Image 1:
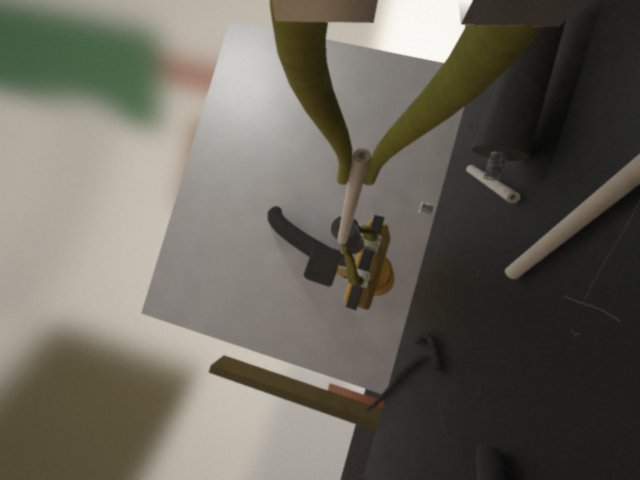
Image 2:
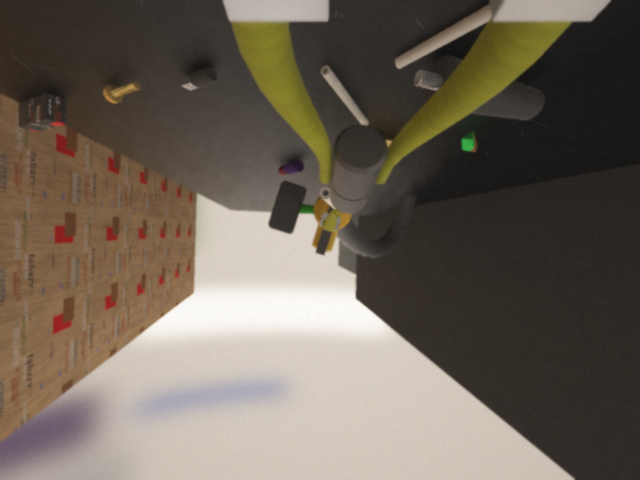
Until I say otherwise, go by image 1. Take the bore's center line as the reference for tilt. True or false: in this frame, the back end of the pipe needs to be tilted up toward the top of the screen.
False
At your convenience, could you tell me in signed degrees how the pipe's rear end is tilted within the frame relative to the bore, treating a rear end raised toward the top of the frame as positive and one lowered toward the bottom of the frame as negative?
+1.6°
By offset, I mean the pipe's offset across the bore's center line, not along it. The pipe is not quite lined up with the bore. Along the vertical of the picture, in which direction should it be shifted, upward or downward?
Upward
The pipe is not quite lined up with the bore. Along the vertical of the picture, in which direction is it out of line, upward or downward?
Downward
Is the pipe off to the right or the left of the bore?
It's off to the right.
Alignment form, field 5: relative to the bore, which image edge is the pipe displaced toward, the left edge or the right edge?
Right edge
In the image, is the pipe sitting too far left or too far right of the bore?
Right
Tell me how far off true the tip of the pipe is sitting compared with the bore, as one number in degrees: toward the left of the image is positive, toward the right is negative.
16.2°
